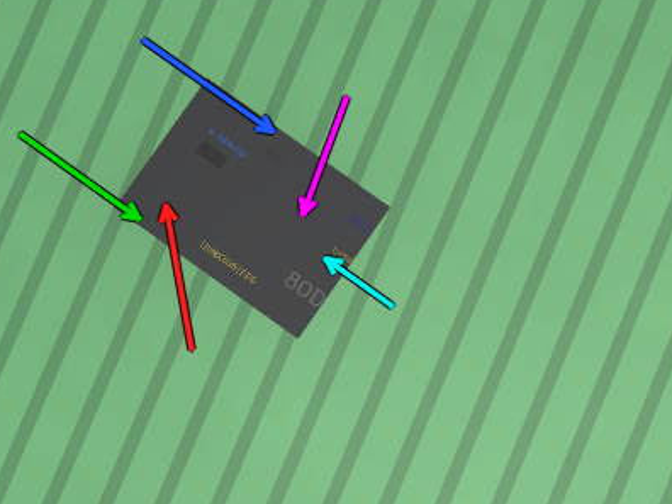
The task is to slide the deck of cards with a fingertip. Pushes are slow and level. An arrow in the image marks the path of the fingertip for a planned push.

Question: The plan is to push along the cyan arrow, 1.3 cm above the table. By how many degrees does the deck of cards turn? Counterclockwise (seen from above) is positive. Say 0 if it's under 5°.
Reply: 0
